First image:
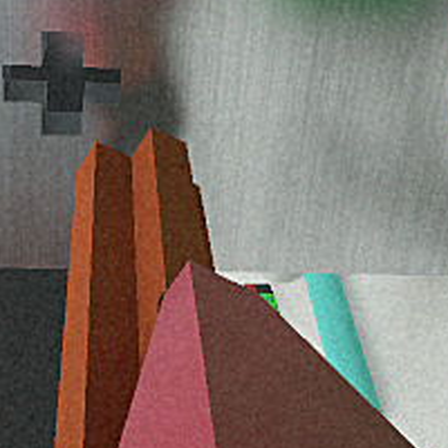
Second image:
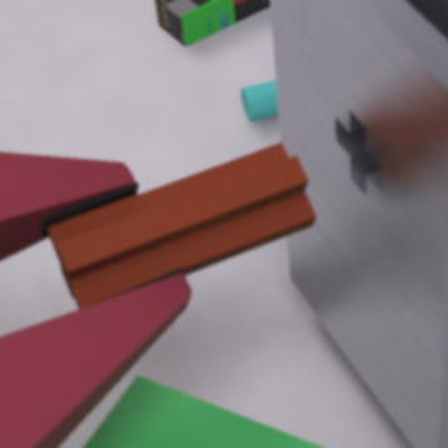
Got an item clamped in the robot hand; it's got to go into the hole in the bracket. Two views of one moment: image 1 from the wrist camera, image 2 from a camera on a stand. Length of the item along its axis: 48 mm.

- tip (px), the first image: [139, 178]
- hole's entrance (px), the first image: [62, 85]
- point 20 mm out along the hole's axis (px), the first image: [44, 167]
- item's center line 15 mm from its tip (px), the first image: [143, 262]
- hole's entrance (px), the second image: [358, 154]
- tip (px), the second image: [297, 184]
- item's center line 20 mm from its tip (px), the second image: [203, 219]
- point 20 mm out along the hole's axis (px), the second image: [263, 191]
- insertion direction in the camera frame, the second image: [0.87, -0.36, 0.34]
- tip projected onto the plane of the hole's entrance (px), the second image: [333, 169]
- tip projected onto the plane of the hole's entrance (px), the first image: [138, 145]
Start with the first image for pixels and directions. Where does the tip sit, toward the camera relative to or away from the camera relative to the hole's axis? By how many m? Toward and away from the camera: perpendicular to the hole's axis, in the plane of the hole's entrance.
0.0094 m away
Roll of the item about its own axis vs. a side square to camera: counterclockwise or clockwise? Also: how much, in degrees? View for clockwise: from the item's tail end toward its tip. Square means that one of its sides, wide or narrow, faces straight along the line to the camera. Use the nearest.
32° clockwise
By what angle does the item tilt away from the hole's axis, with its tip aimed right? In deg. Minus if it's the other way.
-2
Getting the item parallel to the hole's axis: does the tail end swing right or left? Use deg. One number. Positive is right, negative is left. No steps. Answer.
-2
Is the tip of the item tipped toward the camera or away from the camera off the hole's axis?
toward
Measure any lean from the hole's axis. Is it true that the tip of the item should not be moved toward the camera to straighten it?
Yes
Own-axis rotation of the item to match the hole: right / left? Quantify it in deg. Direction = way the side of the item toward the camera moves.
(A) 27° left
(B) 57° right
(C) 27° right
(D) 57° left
A
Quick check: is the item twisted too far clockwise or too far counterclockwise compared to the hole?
clockwise
